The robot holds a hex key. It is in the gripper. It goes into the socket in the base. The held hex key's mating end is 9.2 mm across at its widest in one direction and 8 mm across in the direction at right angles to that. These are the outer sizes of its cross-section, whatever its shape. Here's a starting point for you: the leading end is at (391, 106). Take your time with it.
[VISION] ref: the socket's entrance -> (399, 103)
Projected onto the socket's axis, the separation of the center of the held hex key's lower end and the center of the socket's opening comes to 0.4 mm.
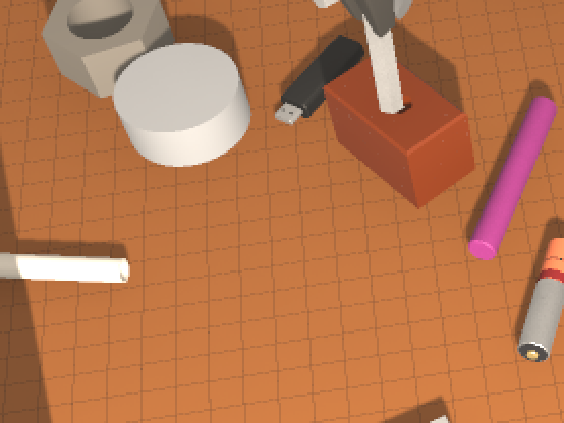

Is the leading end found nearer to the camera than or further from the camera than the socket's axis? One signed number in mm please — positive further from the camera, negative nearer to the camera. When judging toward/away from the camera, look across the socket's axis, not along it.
-0.7
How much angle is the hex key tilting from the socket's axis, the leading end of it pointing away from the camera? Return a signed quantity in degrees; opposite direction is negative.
-2.7
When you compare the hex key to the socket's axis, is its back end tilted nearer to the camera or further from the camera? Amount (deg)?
2.7° further
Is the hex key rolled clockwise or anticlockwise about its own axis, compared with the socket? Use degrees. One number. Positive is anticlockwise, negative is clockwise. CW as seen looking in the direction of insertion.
0.0
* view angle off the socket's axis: 46.3°
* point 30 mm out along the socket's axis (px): (384, 36)
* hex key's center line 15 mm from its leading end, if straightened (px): (384, 73)
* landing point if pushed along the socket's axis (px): (391, 106)
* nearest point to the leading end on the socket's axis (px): (399, 103)
